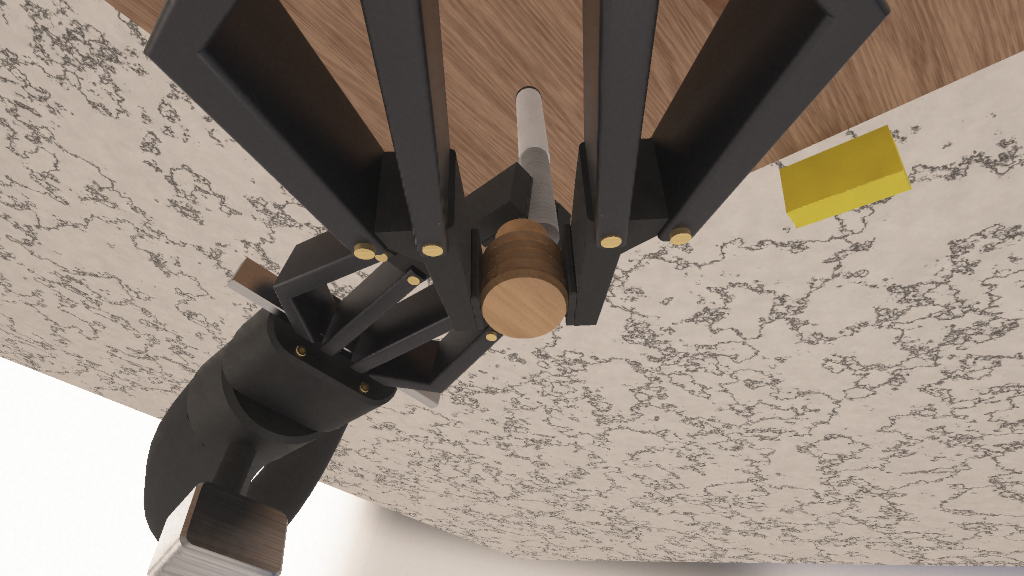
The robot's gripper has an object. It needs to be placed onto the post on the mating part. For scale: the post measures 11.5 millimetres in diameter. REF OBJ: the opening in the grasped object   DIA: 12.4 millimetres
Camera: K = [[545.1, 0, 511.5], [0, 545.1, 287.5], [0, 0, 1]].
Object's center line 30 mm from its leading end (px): (524, 302)

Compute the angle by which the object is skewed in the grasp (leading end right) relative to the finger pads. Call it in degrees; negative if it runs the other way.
0

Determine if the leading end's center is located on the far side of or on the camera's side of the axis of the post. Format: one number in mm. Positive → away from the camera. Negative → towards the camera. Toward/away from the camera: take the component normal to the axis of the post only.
0.3

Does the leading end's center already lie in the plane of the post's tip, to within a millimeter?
Yes
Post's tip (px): (542, 237)
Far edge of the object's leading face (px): (523, 261)

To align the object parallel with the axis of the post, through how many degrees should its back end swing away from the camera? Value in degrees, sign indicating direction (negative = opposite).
-1

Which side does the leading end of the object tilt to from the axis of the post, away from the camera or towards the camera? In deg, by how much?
Towards, 1°
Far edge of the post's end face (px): (542, 251)
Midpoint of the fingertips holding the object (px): (523, 294)
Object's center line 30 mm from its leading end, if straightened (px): (524, 300)
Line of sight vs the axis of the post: 34°
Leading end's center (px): (521, 240)

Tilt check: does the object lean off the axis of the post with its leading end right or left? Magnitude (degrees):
0°
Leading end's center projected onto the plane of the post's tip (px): (521, 240)
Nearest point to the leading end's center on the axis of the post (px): (542, 238)
